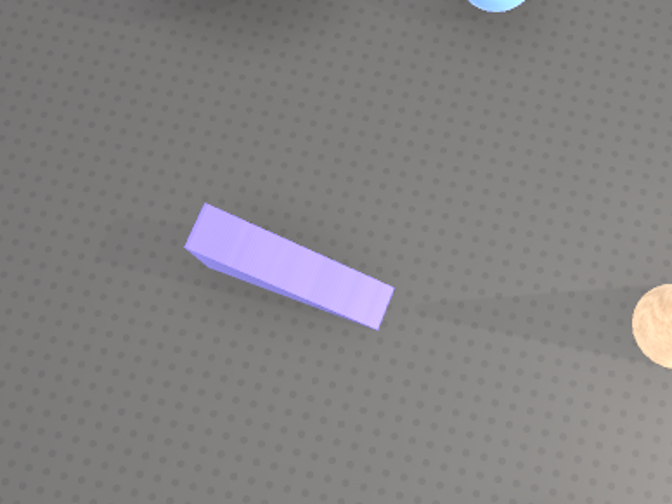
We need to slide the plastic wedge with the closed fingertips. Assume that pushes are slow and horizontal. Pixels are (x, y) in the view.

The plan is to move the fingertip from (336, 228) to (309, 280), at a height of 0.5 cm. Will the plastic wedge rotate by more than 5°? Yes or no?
Yes
